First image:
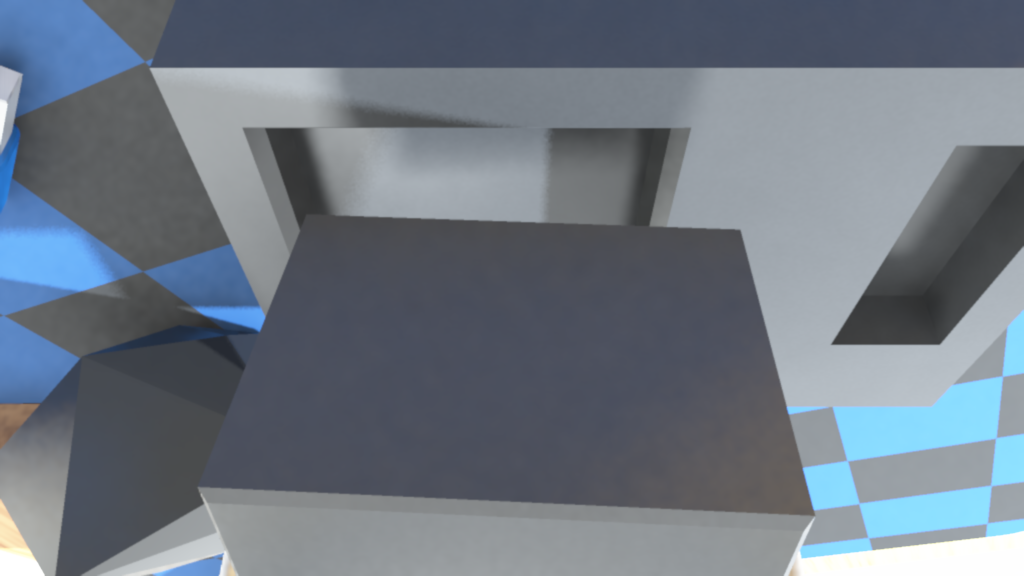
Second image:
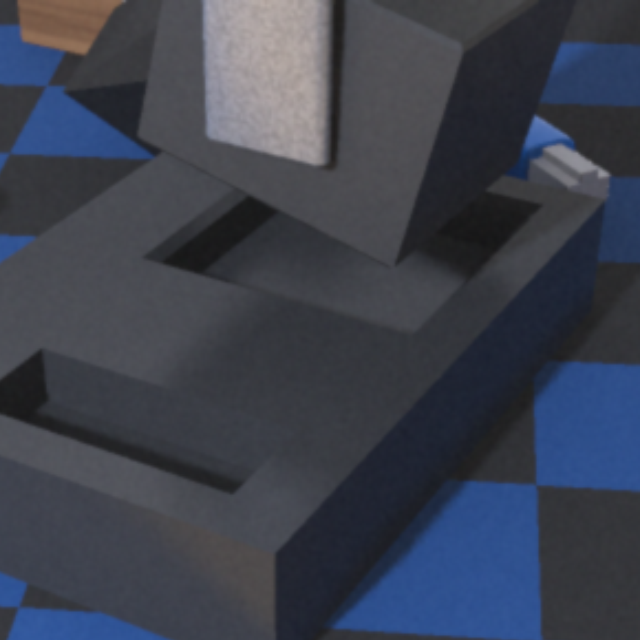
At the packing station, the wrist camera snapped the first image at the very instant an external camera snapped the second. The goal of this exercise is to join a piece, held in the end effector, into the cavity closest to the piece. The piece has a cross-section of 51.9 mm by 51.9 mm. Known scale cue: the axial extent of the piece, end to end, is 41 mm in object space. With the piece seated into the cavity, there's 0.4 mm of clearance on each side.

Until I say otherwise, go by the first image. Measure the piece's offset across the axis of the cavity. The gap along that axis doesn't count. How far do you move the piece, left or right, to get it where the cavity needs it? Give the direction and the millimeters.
7 mm left

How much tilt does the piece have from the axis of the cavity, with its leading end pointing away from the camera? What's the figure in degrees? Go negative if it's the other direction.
13.4

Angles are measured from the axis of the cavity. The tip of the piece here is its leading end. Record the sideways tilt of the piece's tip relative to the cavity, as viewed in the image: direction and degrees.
Right, 3.2°

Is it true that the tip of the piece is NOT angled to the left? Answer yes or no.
yes

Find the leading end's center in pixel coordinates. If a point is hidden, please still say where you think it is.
[519, 364]

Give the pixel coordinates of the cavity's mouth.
[475, 261]

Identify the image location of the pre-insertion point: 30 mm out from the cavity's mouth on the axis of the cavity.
[469, 441]

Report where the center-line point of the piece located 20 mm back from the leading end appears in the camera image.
[512, 483]

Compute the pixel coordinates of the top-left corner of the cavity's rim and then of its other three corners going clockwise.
[262, 139], [672, 139], [625, 348], [335, 348]

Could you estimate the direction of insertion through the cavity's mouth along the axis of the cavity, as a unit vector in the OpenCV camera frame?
[0.00, -0.82, 0.57]

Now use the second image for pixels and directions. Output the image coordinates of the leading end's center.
[333, 154]

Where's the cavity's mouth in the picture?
[347, 230]

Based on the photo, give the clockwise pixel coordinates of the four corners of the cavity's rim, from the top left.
[156, 256], [296, 150], [530, 206], [409, 327]

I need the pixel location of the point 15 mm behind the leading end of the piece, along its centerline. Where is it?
[354, 79]

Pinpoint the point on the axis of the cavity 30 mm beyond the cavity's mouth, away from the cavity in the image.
[350, 80]

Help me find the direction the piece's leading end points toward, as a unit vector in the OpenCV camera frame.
[-0.21, 0.72, 0.66]

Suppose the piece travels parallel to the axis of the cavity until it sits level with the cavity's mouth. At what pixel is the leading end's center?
[332, 245]

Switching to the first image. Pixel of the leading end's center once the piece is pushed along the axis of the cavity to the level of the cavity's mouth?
[518, 260]
